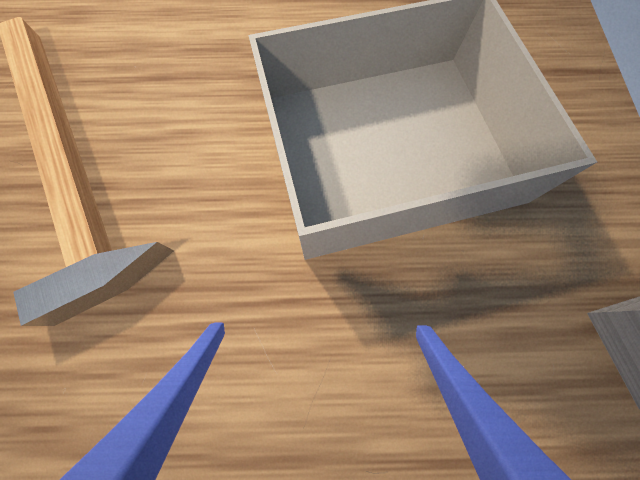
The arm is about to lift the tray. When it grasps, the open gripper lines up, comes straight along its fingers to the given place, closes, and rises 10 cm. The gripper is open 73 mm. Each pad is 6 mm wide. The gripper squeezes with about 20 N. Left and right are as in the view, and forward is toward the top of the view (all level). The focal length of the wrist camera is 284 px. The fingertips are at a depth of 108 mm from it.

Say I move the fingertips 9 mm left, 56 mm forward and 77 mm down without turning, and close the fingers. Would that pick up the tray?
No.

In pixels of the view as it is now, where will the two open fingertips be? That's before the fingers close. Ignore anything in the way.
(254, 243) and (359, 244)
